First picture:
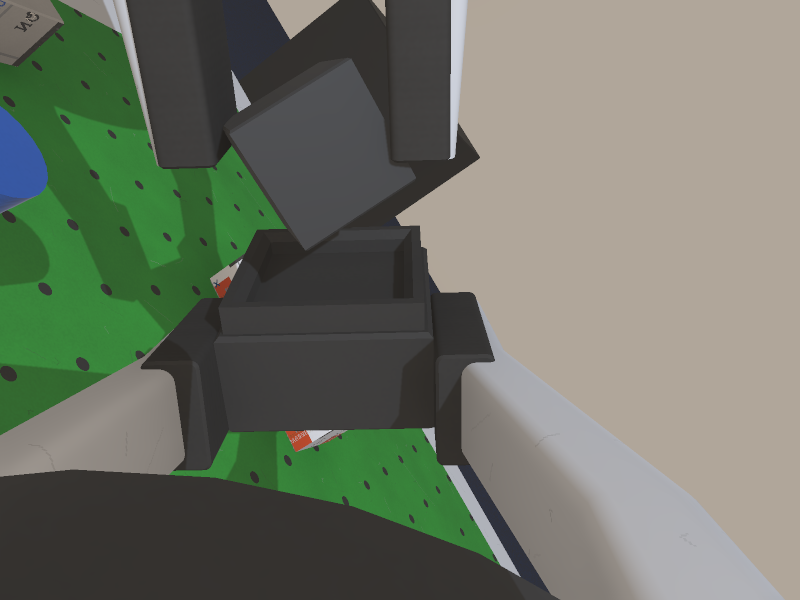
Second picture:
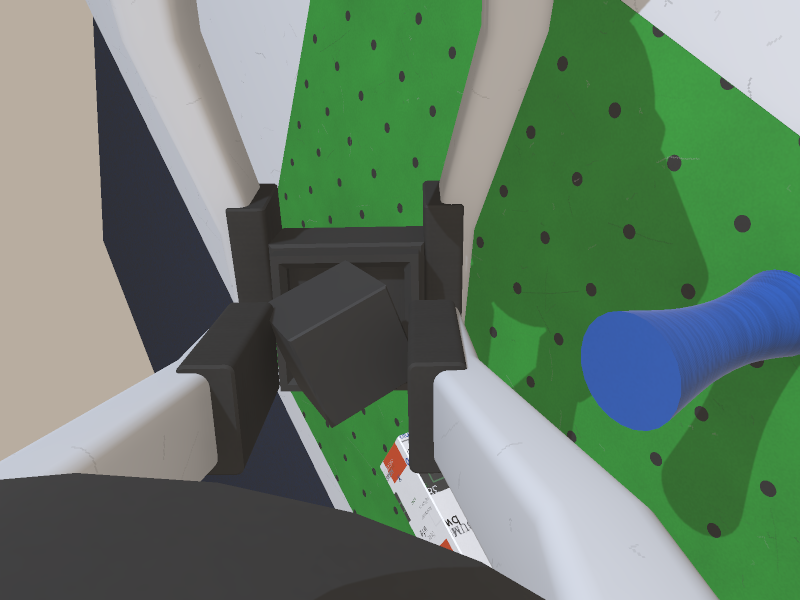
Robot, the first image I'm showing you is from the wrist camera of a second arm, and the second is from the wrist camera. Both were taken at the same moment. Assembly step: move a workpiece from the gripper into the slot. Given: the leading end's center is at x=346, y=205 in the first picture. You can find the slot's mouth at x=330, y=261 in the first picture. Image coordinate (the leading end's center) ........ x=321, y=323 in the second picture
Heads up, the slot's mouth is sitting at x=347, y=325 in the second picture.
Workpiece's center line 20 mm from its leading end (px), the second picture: x=354, y=353
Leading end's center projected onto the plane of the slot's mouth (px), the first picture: x=351, y=273
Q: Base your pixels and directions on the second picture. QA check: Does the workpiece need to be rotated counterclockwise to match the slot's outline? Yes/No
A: No
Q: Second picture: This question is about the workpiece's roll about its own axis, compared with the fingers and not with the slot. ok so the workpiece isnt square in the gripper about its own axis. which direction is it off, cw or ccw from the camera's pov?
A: ccw
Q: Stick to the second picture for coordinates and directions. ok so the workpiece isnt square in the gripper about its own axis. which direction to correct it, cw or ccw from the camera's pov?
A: cw
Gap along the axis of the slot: 13.7 mm
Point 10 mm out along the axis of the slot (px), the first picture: x=326, y=214
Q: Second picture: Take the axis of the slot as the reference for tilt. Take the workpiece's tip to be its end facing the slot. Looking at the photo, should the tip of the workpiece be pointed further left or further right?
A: It should be pointed further right.
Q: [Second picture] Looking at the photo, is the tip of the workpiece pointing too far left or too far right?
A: It's pointing too far left.
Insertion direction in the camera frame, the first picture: [0.03, 0.88, 0.47]
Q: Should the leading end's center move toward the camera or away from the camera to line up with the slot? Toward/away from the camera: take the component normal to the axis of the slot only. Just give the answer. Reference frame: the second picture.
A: Away
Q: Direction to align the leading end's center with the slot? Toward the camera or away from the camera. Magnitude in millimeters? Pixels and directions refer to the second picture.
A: Away, 3.5 mm
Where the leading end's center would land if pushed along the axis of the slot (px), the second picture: x=328, y=305
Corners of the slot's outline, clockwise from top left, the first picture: x=270, y=235, x=403, y=232, x=404, y=294, x=242, y=297
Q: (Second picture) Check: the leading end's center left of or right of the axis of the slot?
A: Left
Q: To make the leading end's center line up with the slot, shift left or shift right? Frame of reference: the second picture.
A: Right
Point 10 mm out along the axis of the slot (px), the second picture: x=343, y=339
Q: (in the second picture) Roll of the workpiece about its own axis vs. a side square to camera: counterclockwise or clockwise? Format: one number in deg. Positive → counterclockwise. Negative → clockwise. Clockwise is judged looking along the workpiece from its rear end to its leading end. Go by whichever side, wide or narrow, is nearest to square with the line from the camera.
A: -20.1
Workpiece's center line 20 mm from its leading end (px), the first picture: x=287, y=107
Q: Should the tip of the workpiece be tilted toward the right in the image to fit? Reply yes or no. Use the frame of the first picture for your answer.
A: no
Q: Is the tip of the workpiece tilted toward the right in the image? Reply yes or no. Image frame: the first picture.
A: yes
